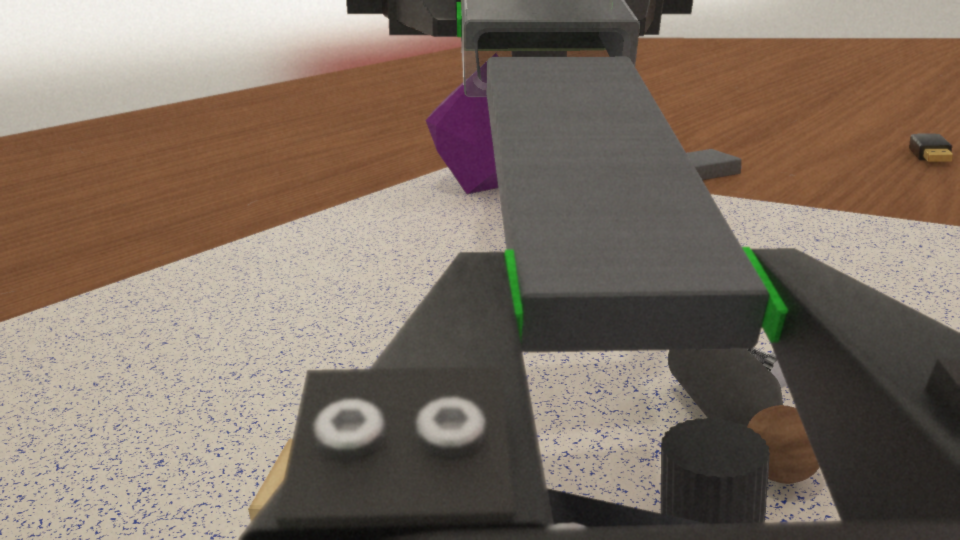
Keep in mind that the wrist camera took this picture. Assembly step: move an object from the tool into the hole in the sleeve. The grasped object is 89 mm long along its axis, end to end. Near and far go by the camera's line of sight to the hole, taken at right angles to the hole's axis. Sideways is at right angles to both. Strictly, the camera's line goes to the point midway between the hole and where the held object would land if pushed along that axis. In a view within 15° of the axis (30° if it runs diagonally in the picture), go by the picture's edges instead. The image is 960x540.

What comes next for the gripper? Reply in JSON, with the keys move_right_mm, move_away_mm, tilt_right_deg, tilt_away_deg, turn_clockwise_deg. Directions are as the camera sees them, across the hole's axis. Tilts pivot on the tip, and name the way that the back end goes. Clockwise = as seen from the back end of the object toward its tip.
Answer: {"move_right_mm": -0.3, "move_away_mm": 0.1, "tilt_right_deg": 0, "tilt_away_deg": 0, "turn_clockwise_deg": 0}
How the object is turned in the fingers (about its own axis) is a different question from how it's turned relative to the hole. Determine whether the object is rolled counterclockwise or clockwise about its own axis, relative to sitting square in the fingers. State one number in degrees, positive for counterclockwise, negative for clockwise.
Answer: 0
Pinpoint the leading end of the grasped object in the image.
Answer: (557, 77)
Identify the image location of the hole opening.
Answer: (550, 59)
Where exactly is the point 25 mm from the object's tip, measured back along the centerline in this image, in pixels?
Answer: (573, 122)
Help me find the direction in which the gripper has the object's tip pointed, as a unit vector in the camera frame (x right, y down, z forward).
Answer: [-0.04, -0.55, 0.83]
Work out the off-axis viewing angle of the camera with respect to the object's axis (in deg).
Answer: 21
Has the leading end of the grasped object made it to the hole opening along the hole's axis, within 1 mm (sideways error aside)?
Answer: no
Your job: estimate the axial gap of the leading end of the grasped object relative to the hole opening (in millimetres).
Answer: 11.9
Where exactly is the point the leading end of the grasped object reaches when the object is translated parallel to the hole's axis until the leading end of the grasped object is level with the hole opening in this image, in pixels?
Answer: (551, 59)
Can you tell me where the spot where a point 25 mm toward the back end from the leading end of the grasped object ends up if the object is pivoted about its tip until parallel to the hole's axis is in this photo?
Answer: (573, 123)
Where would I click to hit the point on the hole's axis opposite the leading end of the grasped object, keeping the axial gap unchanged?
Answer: (556, 77)
